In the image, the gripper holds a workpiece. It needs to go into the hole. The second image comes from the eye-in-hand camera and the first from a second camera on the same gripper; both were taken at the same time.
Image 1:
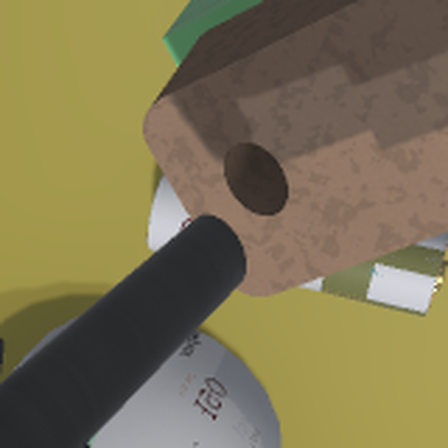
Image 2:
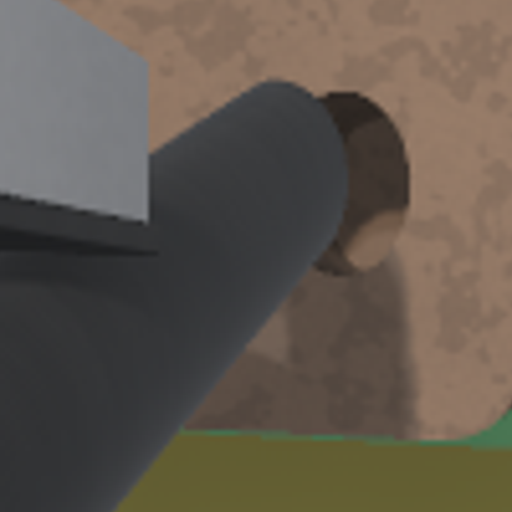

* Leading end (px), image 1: (217, 251)

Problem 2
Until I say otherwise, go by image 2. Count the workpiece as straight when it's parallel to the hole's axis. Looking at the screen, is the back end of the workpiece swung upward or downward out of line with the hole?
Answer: downward

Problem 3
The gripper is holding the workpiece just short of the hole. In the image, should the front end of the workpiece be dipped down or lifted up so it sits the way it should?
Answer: down

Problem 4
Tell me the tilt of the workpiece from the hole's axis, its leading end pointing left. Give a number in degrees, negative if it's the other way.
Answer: -1
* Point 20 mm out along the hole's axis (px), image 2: (301, 170)

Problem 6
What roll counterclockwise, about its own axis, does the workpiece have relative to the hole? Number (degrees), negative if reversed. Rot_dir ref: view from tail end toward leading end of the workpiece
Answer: 2
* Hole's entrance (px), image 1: (255, 179)
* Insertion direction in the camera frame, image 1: [0.34, -0.62, 0.70]
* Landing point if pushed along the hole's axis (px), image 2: (336, 192)
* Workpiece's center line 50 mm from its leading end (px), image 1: (76, 384)
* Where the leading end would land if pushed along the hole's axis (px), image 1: (256, 175)
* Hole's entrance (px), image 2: (342, 184)
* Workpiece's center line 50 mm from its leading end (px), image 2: (94, 347)
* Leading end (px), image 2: (281, 175)

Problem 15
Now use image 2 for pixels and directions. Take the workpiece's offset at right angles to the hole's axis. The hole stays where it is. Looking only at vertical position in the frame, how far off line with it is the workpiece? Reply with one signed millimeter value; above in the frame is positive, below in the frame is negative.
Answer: -0.6 mm
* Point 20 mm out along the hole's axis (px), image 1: (226, 238)

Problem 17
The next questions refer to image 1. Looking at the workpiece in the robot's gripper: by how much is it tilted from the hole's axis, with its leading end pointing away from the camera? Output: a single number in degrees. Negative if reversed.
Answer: 7
